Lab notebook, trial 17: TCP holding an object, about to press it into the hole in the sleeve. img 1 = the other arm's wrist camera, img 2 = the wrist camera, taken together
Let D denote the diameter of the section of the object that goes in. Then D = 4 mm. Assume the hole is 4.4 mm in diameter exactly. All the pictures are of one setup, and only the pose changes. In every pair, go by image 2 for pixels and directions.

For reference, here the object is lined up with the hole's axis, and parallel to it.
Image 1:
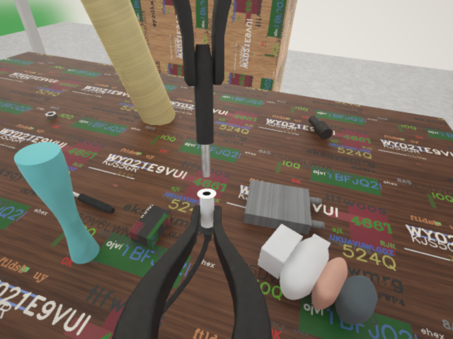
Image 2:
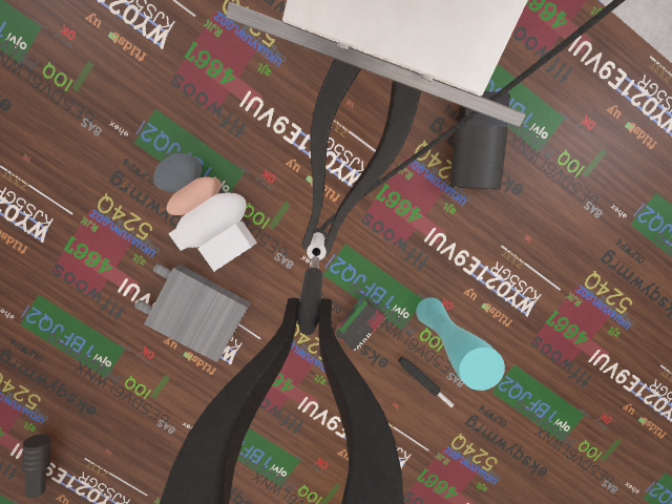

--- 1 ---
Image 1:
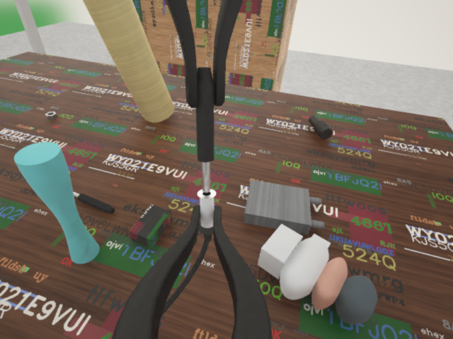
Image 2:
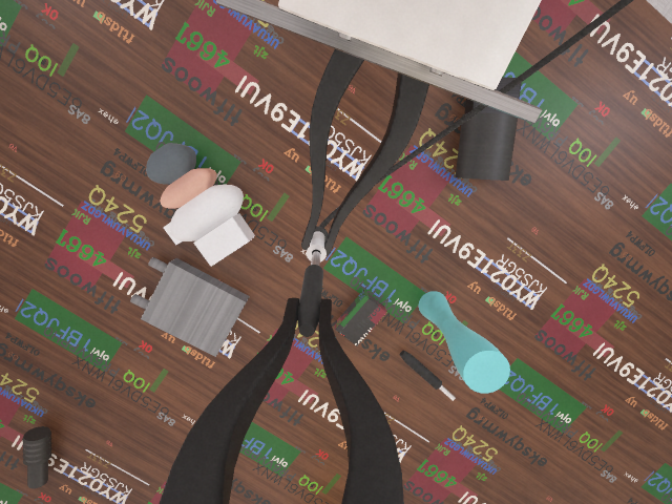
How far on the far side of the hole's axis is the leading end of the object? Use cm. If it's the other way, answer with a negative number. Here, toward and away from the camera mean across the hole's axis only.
0.00

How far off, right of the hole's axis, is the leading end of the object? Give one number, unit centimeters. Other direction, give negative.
0.01

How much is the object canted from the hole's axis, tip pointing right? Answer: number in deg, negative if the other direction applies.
1

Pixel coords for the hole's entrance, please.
(316, 253)

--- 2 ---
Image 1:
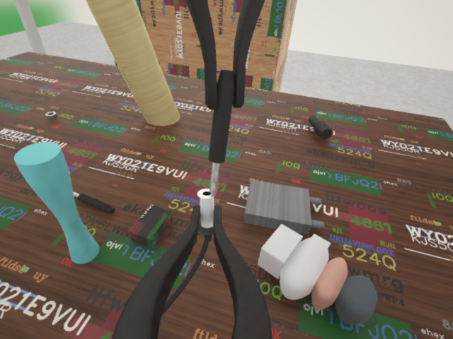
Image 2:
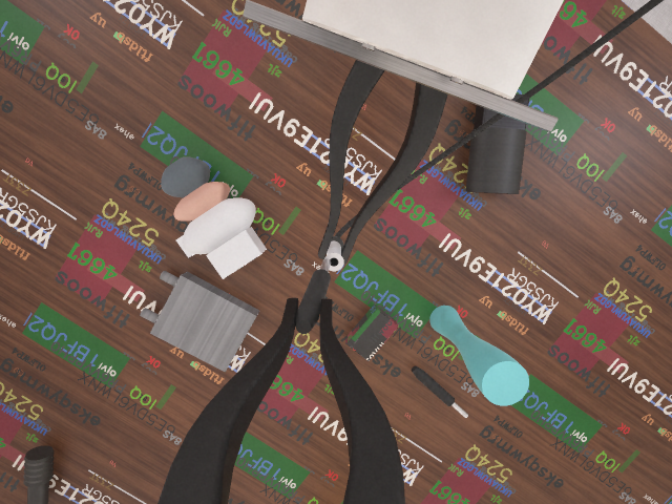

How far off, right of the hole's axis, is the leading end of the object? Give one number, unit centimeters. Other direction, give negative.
-0.33

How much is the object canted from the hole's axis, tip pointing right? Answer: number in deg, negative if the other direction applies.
7

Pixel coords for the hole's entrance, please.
(333, 262)

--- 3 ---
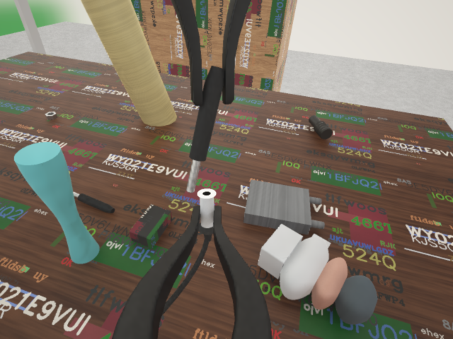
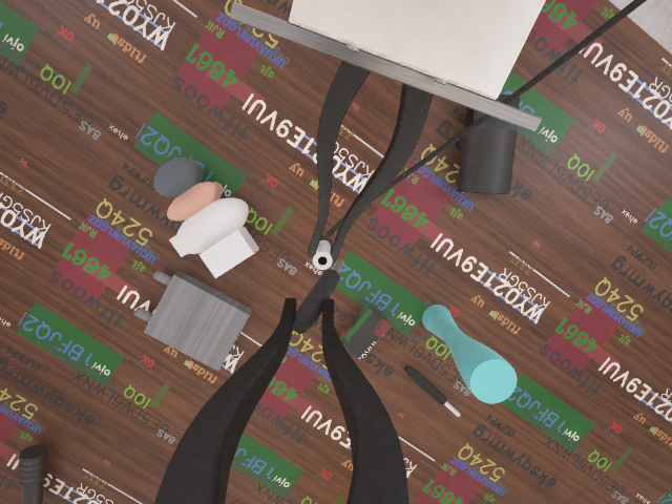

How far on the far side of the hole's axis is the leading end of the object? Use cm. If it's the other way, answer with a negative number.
-0.09

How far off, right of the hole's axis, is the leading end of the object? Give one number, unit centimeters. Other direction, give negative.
0.86

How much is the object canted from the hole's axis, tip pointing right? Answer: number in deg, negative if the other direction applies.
14

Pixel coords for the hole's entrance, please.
(322, 260)
